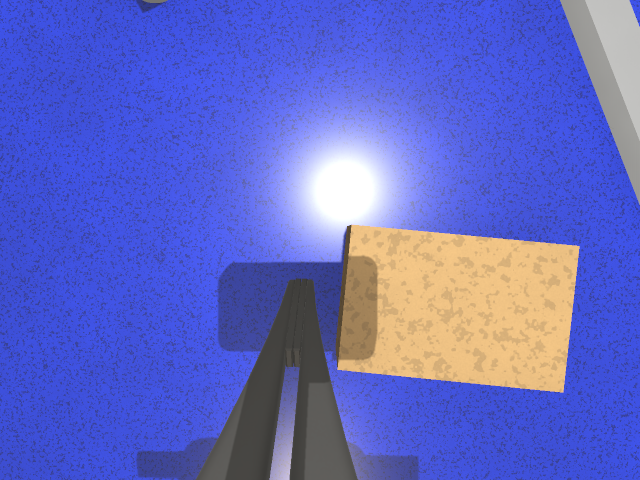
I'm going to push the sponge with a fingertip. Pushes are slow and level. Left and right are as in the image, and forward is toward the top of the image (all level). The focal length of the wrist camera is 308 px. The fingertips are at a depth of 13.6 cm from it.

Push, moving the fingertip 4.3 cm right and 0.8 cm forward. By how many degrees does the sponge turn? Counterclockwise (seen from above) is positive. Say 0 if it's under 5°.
-7
